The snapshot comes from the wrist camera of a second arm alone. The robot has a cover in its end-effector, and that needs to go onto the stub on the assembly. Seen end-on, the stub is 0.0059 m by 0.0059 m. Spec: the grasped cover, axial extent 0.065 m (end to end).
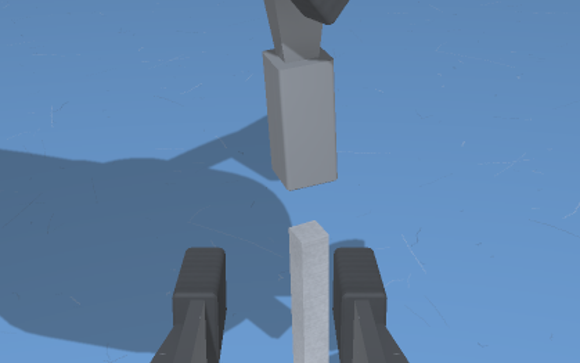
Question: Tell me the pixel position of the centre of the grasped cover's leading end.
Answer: [304, 174]

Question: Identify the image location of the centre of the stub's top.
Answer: [308, 231]

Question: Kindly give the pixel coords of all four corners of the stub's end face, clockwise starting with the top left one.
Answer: [288, 227], [315, 219], [328, 234], [301, 243]

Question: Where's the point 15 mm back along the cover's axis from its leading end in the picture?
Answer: [299, 100]

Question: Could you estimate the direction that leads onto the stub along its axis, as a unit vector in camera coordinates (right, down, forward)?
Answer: [0.04, 0.80, 0.59]

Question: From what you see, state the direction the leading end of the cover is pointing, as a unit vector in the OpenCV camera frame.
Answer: [0.07, 0.82, 0.57]

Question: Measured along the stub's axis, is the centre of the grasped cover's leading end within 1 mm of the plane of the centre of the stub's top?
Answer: No

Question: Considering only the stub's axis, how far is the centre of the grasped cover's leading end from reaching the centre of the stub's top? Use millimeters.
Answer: 12.2 mm

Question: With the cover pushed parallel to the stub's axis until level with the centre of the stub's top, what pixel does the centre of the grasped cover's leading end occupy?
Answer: [305, 227]

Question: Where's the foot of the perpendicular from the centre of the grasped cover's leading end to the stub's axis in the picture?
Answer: [307, 177]

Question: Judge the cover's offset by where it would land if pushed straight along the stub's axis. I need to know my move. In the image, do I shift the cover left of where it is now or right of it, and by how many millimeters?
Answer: Right of it, 0.6 mm

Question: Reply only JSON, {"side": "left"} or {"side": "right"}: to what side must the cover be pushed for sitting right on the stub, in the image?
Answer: {"side": "right"}

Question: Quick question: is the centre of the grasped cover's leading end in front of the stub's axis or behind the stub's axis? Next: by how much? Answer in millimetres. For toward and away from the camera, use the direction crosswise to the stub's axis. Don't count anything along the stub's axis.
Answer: 1.2 mm behind

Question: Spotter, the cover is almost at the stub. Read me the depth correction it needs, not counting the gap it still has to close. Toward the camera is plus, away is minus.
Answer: +1.2 mm

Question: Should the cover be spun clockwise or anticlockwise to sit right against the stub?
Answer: anticlockwise

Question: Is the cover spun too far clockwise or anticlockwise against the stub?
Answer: clockwise

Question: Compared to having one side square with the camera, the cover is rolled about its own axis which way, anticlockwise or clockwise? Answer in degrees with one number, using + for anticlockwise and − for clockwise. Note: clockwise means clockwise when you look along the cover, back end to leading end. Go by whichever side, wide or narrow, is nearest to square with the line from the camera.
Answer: 18

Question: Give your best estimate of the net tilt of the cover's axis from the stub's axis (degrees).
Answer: 3
